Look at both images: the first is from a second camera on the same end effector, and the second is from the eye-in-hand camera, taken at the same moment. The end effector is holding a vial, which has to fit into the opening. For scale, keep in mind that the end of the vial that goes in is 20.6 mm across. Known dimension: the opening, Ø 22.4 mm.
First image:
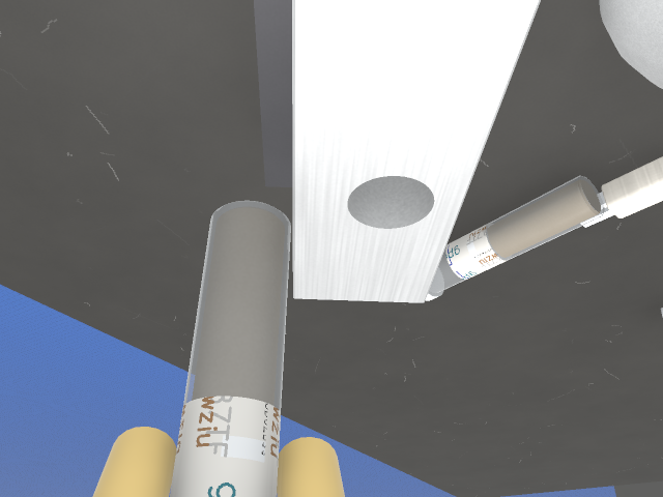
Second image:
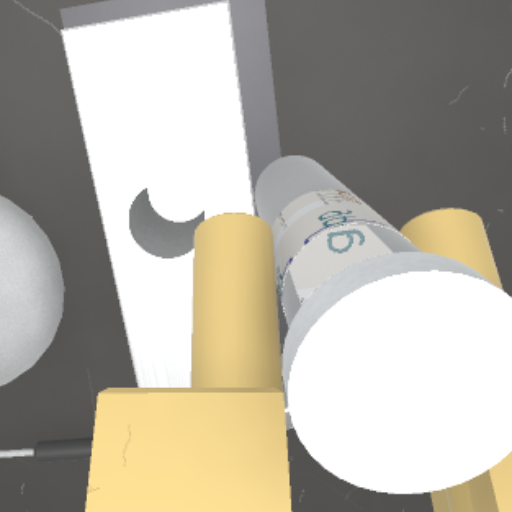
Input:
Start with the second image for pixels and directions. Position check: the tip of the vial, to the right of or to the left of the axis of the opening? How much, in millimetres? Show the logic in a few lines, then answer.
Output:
Tip at (292, 193), opening at (166, 221)
Gap along the axis ≈ 4.8 mm
Pushed straight in, it lands at (290, 190)
Its miss has a component of 123.1 px to the right
Scale that way ≈ 3.54 px/mm
Offset = 123.1 / 3.54 = 34.8 mm
=> 34.8 mm right
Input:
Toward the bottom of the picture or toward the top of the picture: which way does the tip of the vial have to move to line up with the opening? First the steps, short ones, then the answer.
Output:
Tip at (292, 193), opening at (166, 221)
Gap along the axis ≈ 4.8 mm
Pushed straight in, it lands at (290, 190)
Its miss has a component of 32.3 px toward the top of the picture
Scale that way ≈ 3.48 px/mm
Offset = 32.3 / 3.48 = 9.3 mm
=> down
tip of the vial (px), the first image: (251, 222)
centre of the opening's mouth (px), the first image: (390, 203)
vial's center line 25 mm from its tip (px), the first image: (242, 308)
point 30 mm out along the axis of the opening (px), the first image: (396, 307)
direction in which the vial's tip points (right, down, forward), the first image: [0.02, -0.84, 0.55]
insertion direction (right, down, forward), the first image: [0.02, -0.84, 0.55]
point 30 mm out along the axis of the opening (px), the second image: (154, 251)
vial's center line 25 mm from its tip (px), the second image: (305, 214)
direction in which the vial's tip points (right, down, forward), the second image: [0.04, -0.33, 0.94]
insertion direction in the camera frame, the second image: [0.04, -0.33, 0.94]
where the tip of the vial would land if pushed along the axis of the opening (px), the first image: (252, 207)
